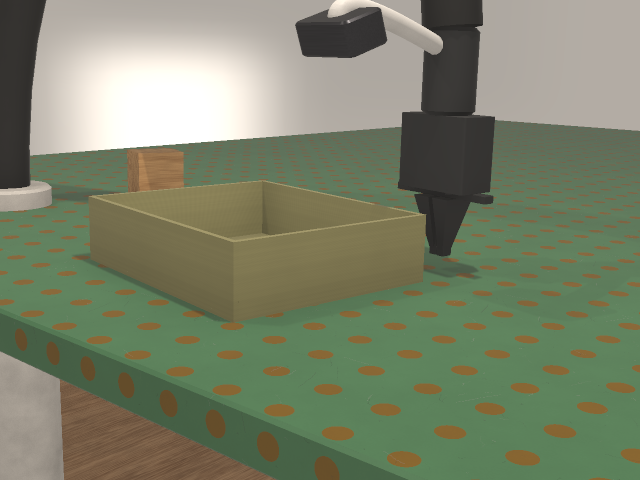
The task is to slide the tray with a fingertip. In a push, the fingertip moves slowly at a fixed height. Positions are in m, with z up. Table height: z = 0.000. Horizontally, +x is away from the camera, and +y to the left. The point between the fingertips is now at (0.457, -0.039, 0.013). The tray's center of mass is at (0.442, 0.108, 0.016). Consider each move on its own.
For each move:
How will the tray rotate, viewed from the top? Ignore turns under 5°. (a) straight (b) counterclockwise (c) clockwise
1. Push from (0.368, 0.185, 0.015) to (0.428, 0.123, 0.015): a
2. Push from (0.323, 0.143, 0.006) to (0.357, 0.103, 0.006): b
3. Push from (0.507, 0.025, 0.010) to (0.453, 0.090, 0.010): a
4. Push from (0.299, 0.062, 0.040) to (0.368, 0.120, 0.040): c
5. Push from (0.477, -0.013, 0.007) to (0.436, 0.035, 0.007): c
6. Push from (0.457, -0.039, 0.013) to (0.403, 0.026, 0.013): c
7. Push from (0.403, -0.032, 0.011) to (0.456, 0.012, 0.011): b
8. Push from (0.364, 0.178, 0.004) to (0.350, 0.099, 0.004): b
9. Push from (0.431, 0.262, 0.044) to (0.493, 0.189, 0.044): c
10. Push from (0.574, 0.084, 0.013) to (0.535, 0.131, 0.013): b
